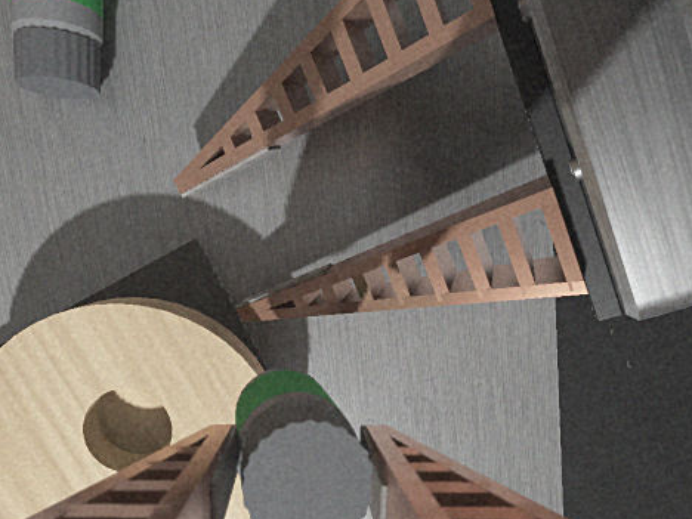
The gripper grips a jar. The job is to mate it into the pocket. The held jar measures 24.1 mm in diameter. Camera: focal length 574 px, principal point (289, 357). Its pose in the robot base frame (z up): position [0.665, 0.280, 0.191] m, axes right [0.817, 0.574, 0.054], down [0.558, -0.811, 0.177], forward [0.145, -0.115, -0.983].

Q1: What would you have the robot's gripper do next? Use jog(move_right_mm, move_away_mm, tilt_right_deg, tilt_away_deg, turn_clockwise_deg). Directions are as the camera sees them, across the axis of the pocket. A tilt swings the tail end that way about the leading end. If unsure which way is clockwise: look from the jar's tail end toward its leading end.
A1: jog(-37.6, 23.7, -2, 2, 0)
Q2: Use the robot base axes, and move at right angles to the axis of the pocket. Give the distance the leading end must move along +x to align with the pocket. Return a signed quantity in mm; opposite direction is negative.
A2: -30
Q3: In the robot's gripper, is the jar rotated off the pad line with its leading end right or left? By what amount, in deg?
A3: 7° left
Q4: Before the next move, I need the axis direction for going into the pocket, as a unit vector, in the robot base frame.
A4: [0.00, 0.00, -1.00]
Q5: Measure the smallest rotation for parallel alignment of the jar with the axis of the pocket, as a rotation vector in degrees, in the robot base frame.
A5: [3, -1, 0]
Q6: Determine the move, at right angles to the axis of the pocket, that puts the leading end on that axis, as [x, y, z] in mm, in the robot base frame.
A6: [-29.9, -32.9, 0.0]
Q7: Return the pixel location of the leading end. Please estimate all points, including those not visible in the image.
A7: (282, 412)
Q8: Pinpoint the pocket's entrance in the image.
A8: (127, 431)
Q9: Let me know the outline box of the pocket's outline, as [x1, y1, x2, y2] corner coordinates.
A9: [83, 388, 171, 472]
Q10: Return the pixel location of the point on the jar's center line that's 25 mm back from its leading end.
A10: (292, 441)
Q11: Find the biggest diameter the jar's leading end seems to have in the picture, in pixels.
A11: 78
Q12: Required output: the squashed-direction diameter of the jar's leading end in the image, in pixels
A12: 75
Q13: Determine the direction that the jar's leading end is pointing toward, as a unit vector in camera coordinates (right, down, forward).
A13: [-0.10, -0.15, 0.98]
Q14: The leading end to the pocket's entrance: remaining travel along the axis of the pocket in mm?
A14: 17 mm
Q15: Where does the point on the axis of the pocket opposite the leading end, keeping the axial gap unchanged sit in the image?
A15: (112, 451)
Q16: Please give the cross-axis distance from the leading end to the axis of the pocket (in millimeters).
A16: 44
